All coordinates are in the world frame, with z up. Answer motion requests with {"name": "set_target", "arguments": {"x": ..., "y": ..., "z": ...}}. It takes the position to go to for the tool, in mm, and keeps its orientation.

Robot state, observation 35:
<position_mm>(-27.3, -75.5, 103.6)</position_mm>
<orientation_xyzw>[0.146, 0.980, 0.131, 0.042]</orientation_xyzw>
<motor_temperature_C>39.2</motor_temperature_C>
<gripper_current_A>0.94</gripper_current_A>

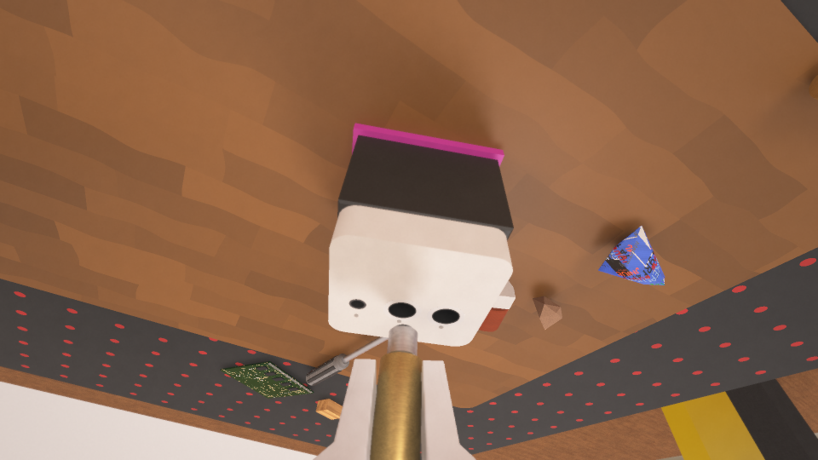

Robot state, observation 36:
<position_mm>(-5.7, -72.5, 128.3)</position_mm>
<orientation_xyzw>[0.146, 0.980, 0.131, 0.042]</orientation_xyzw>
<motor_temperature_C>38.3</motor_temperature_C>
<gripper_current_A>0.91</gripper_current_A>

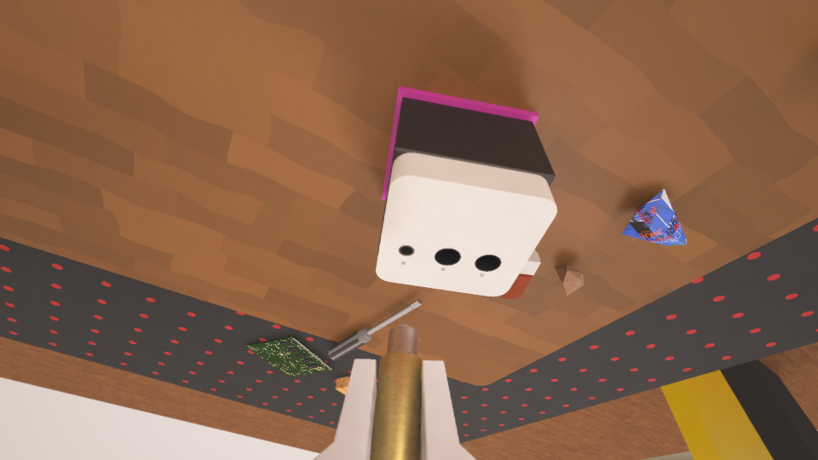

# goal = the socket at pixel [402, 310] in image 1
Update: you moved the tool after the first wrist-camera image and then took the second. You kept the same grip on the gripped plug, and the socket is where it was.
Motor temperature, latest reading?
38.3 C
